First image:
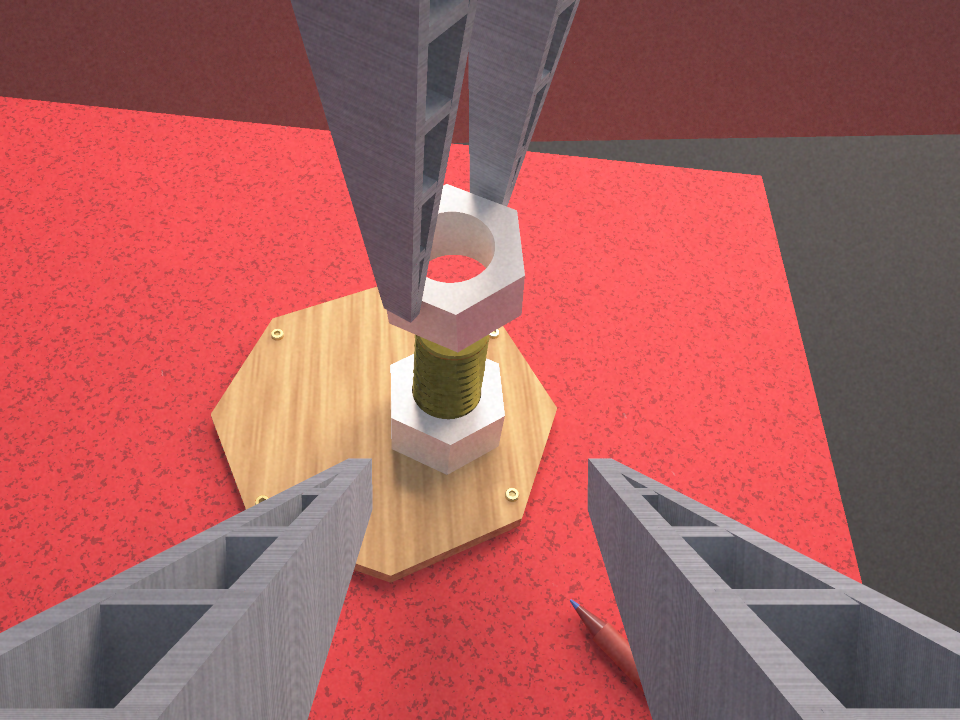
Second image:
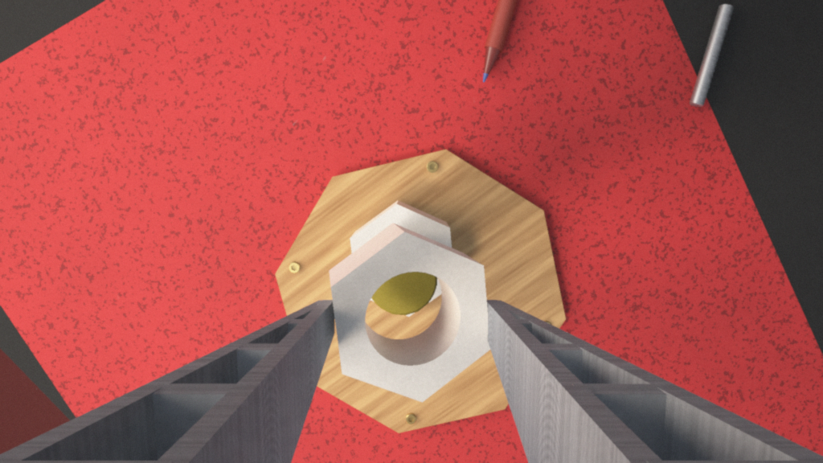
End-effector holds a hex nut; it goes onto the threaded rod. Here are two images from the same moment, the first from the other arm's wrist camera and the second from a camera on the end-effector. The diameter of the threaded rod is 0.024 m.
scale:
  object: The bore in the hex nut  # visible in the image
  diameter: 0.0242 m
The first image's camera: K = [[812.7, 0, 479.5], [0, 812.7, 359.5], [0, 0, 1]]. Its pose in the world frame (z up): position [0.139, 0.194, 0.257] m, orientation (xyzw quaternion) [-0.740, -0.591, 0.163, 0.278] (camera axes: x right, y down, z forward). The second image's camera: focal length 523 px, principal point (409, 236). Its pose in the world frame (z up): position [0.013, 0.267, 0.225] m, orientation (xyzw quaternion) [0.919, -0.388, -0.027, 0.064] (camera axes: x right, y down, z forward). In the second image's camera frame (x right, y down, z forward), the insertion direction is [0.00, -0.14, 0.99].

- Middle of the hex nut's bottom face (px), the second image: (400, 298)

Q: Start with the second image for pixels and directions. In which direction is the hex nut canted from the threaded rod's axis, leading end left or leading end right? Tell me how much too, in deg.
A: 9.9 deg left

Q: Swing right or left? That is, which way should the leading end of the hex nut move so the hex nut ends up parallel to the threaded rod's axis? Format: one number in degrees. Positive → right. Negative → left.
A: 9.9
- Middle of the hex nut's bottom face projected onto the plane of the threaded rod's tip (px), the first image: (449, 327)
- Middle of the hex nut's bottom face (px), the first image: (453, 287)
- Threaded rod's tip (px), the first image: (452, 328)
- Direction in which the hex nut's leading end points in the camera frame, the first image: [0.00, 0.48, 0.88]

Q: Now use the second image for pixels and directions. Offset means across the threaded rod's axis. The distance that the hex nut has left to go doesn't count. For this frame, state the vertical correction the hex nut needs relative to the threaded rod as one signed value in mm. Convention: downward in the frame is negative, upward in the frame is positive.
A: +1.1 mm

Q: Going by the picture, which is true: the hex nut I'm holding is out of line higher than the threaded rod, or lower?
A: lower
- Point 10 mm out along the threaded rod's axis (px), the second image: (401, 288)

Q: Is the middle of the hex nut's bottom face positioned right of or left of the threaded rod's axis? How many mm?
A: 0.1 mm right

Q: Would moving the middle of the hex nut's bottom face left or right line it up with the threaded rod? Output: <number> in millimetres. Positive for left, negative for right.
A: 0.1
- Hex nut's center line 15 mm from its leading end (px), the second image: (409, 313)
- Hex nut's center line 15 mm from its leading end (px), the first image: (451, 257)
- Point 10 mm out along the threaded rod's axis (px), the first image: (454, 307)
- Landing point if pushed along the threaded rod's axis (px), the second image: (401, 284)
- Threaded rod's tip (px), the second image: (401, 280)
